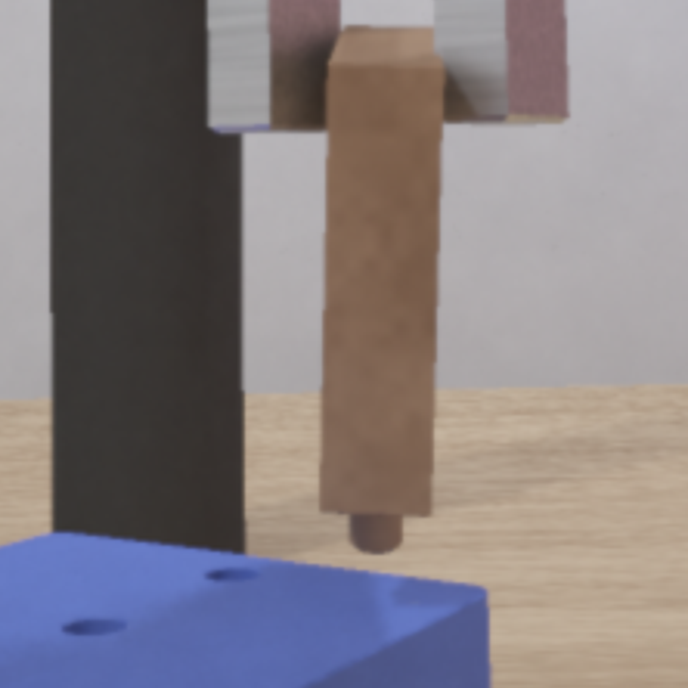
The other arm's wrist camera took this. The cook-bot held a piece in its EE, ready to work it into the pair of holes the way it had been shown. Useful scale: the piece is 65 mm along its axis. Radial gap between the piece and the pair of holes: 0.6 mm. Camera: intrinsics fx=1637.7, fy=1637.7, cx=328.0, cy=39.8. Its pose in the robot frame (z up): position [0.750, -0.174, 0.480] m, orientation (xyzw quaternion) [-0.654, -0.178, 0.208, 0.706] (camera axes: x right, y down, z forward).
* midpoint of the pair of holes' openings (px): (167, 598)
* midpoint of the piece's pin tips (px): (377, 500)
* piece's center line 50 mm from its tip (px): (385, 151)
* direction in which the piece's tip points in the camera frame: [-0.02, 0.99, 0.11]
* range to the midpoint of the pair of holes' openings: 23.3 cm
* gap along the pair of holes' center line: 10.2 mm
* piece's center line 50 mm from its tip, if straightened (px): (369, 145)

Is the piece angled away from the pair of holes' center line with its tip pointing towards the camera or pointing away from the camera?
away

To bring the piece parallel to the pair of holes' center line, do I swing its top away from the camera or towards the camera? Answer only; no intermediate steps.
away

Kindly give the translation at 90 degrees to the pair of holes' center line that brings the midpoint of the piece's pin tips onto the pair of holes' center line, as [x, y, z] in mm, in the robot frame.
[-18.9, -24.0, 0.0]

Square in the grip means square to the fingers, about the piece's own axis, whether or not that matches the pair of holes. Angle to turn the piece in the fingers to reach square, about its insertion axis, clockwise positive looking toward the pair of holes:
+28°

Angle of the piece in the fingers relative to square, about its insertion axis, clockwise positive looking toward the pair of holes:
-28°

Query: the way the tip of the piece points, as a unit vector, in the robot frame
[-0.13, 0.14, -0.98]

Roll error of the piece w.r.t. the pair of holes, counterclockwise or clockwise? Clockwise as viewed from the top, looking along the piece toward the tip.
counterclockwise

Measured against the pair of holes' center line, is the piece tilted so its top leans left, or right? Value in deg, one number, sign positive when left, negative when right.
-2

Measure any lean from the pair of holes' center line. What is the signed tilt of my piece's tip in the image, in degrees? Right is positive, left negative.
-2°

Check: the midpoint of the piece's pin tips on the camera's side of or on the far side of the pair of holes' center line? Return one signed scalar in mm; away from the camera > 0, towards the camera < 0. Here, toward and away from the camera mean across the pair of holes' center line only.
9.4

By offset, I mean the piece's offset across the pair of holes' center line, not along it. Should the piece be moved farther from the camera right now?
No
